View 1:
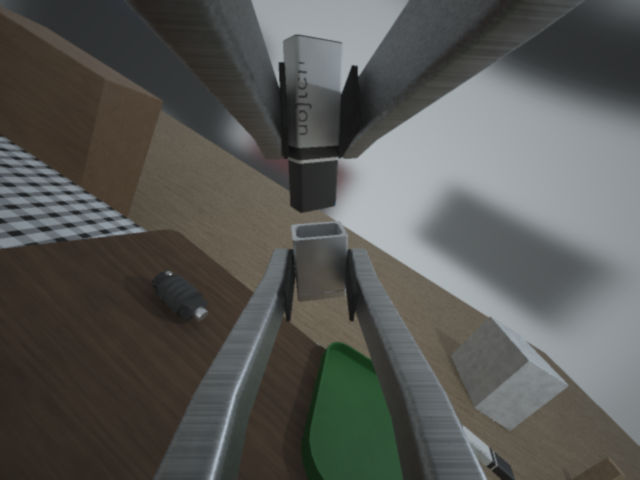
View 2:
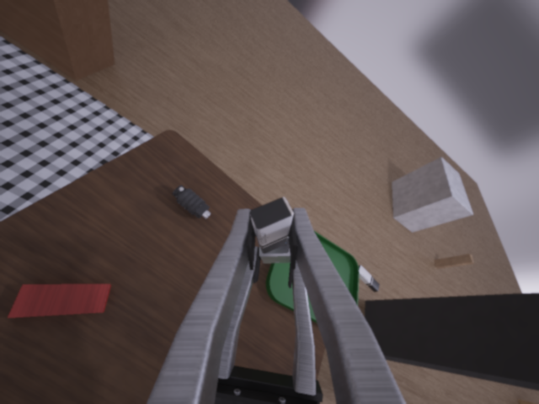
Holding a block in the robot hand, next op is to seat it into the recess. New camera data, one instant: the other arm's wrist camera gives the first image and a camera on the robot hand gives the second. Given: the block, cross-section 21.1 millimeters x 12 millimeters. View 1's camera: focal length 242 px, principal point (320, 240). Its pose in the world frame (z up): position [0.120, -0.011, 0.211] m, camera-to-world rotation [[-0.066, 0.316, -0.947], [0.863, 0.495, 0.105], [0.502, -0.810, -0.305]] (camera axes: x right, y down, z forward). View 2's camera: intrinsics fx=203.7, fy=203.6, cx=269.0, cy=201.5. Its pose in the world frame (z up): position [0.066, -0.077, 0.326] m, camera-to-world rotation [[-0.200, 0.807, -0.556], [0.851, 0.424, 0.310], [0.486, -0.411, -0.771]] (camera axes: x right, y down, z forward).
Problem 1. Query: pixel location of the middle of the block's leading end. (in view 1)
(313, 206)
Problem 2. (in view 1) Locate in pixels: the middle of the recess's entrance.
(318, 230)
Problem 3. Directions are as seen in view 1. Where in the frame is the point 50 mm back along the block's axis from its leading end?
(313, 88)
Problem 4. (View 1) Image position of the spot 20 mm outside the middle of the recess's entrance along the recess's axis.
(317, 193)
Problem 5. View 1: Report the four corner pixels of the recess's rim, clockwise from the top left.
(295, 226), (337, 222), (343, 234), (296, 238)
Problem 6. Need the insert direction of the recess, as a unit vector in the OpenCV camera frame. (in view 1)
[0.02, 0.88, 0.47]
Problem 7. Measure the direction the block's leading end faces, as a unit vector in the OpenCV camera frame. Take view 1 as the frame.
[-0.01, 0.88, 0.47]
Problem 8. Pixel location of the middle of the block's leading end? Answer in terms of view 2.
(272, 242)
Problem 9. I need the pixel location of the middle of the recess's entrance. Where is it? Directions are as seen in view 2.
(275, 245)
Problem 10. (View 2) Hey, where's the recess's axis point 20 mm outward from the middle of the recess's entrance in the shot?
(274, 239)
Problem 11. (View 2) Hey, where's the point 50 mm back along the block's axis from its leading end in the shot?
(271, 221)
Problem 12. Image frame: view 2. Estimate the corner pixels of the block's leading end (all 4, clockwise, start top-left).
(258, 241), (280, 231), (286, 243), (263, 253)
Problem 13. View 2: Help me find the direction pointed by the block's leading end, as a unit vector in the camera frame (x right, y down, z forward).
[0.02, 0.42, 0.91]
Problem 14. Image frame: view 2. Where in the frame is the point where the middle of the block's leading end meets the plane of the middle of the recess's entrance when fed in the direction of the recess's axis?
(272, 246)
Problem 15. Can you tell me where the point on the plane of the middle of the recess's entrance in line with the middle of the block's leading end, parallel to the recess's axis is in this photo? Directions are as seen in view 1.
(314, 231)
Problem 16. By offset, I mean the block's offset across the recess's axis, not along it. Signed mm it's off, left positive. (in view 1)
2.2 mm
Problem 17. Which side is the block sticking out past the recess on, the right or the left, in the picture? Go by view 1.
left
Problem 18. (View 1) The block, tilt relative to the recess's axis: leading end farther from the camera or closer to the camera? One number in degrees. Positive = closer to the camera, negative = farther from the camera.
0
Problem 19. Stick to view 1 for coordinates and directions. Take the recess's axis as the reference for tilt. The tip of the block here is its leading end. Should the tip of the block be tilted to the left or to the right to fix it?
The tip should be tilted to the right.
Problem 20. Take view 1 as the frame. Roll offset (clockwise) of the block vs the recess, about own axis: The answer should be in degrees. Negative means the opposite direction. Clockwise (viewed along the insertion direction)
-23
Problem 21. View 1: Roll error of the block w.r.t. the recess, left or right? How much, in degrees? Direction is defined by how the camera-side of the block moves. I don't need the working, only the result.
right, 23 degrees
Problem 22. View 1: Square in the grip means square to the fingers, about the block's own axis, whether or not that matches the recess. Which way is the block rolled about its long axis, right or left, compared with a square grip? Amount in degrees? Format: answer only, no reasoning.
right, 23 degrees
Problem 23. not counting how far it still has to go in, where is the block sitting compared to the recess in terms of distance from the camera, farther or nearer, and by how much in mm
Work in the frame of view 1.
nearer, 1.5 mm
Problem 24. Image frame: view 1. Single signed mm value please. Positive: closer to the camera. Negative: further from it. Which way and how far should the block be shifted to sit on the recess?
-1.5
